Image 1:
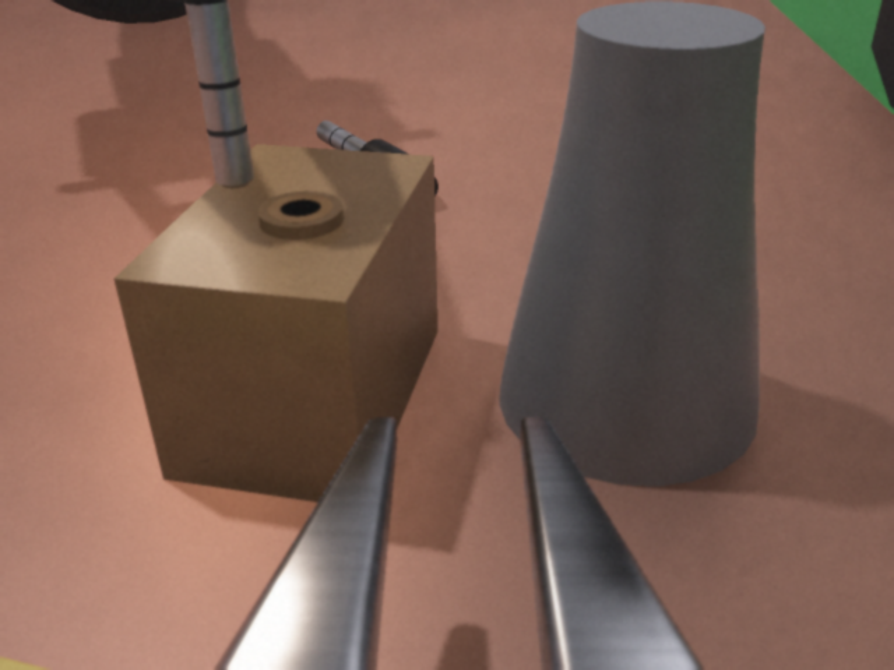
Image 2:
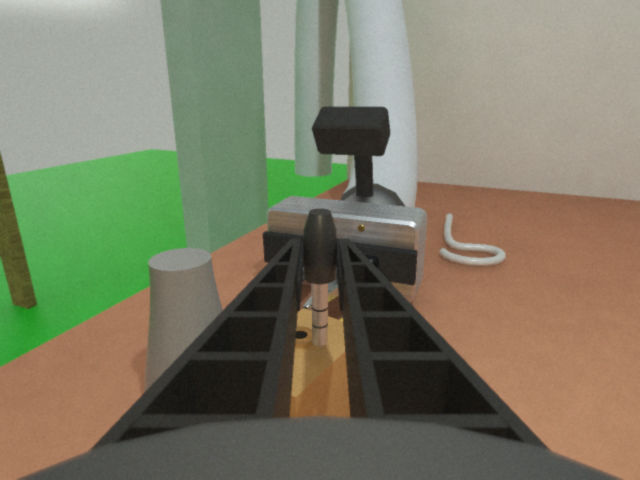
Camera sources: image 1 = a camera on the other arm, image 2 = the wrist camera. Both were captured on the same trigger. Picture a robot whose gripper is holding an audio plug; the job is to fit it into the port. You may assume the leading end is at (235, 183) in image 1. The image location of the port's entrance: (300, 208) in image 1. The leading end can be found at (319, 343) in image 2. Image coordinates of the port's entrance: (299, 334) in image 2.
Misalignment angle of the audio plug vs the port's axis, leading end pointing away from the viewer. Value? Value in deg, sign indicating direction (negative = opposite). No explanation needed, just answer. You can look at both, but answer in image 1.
-2
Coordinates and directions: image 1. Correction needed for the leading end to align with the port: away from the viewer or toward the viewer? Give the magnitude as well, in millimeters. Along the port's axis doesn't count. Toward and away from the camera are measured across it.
toward, 8.0 mm
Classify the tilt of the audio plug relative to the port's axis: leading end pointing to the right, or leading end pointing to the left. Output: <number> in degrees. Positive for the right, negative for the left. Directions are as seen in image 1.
0
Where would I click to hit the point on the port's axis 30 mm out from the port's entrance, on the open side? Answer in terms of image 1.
(279, 17)
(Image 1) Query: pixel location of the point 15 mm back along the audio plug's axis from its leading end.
(221, 94)
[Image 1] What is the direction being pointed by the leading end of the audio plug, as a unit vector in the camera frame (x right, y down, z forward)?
[0.04, 0.86, 0.51]
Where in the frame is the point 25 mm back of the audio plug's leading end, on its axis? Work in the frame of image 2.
(319, 288)
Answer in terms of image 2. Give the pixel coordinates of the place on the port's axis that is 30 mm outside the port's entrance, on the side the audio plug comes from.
(298, 270)
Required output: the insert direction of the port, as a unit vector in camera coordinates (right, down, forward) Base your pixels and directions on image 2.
[0.00, 0.94, 0.34]
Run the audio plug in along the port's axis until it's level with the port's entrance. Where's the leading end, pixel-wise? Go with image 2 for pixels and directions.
(319, 347)
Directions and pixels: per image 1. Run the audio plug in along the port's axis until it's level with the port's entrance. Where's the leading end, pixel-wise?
(237, 194)
